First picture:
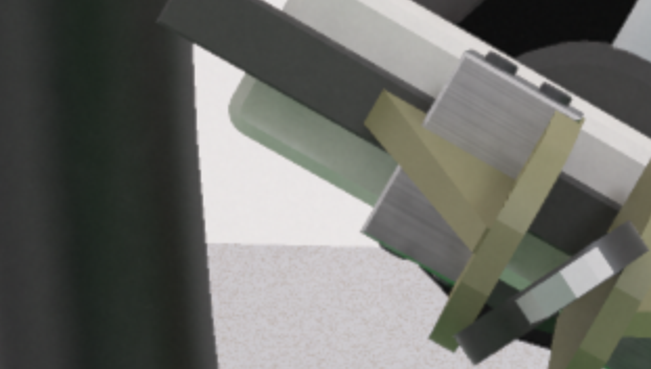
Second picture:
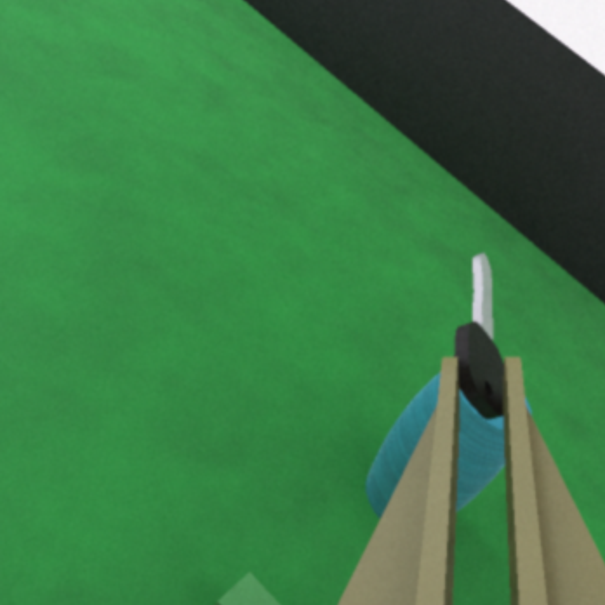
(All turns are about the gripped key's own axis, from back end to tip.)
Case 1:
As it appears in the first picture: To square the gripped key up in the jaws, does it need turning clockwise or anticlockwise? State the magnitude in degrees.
27° anticlockwise

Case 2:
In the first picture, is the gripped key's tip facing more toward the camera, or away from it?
toward
